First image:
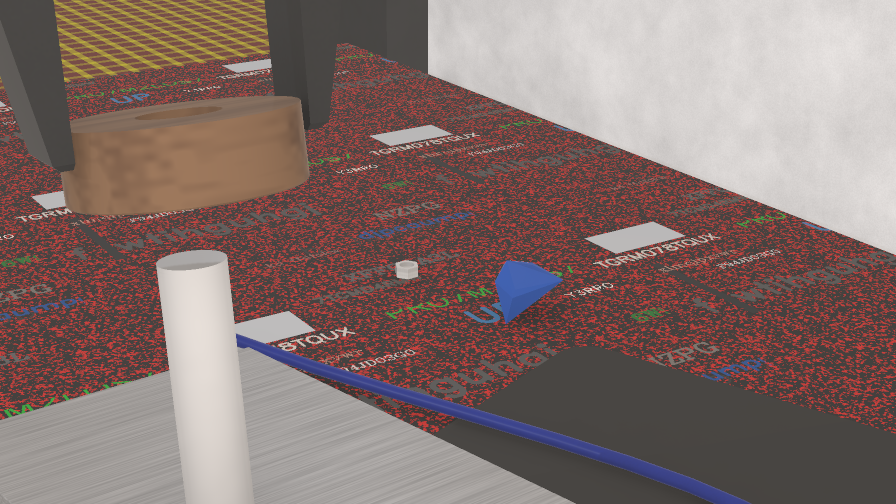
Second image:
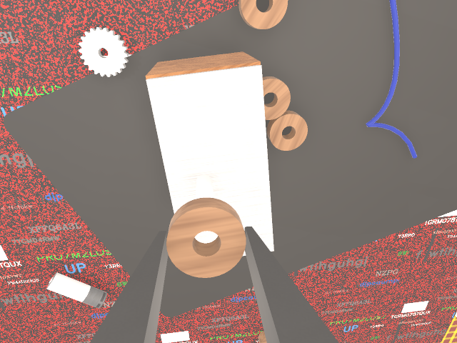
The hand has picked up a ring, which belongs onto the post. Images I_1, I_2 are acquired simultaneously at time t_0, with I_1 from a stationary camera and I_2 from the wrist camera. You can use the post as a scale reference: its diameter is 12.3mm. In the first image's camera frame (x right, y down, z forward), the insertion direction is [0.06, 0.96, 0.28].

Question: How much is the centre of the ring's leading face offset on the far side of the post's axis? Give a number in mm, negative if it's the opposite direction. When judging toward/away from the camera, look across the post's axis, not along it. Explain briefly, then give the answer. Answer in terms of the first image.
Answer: The first image: leading end at [189, 190], post at [191, 259]
The second image: leading end at [206, 231], post at [205, 214]
Let g be the gap along the axis, d the offset away from the first image's camera, and s the offset to the right in the first image
s ≈ 1.0 mm
In the first image it looks 11.7 mm out along the axis: 0.96 g + 0.27 d = 11.7
In the second image it looks 9.3 mm out along the axis: 0.49 g - 0.82 d + 0.3 s = 9.3
Solving: g = 13.1 mm, d = -3.2 mm
Answer: -3.2
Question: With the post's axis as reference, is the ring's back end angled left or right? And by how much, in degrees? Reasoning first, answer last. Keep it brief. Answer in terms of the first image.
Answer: Leading end at [189, 190]
10 mm back along its center line: [181, 132]
If it were straight, that would be at [182, 132]
The difference has a component of 1.3 px left
At about 6.04 px/mm, that's 1.3 / 6.04 = 0.2 mm
Its back end leans asin(0.2 / 10) = 1° that way, so its leading end points right
Answer: Left, 1°
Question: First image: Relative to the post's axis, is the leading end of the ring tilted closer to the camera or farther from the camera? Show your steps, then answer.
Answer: If it were straight, the ring would be seen about 77° from end-on
It's seen about 82° from end-on
Its back end leans 82 - 77 = 5° farther from the camera, so its leading end points closer to the camera
Answer: Closer
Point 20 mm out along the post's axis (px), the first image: [178, 147]
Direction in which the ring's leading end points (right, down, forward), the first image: [0.10, 0.97, 0.21]
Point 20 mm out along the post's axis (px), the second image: [206, 233]
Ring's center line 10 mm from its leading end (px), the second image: [206, 240]
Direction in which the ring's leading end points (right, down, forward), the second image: [-0.10, -0.28, 0.95]
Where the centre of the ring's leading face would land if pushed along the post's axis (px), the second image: [205, 219]
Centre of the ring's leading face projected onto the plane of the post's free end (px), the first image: [198, 264]
